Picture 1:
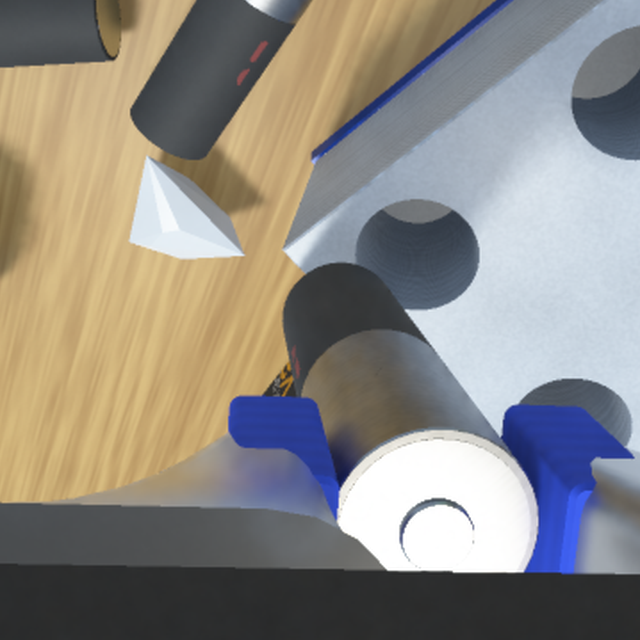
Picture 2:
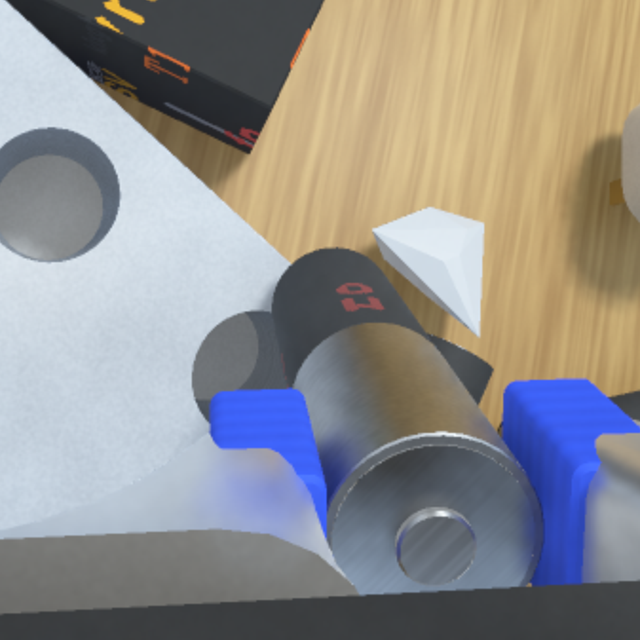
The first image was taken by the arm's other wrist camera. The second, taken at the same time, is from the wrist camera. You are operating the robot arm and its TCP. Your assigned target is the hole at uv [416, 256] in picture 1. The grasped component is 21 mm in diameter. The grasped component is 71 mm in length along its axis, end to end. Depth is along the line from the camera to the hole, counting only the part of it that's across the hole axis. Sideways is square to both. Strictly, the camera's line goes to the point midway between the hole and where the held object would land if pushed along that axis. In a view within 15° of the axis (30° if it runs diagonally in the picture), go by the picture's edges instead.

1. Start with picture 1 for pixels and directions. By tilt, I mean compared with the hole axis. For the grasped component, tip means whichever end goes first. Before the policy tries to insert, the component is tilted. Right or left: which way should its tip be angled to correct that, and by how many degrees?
Right, 12 degrees
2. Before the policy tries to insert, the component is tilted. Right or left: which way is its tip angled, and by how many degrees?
Left, 12 degrees
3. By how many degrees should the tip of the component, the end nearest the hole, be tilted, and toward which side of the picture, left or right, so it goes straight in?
12° to the right
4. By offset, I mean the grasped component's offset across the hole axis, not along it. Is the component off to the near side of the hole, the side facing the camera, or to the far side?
far
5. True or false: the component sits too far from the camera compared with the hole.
True
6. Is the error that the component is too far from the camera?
Yes
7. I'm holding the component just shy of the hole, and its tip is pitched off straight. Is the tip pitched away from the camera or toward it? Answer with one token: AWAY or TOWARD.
AWAY
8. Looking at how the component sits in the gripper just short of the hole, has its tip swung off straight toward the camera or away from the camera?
Its tip has swung 14° away from the camera.
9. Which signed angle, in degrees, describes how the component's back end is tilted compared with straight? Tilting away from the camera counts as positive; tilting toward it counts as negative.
-14°
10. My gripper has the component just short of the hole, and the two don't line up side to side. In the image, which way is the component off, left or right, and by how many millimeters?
Left, 13 mm
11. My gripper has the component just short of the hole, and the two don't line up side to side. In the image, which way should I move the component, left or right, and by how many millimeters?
Right, 13 mm
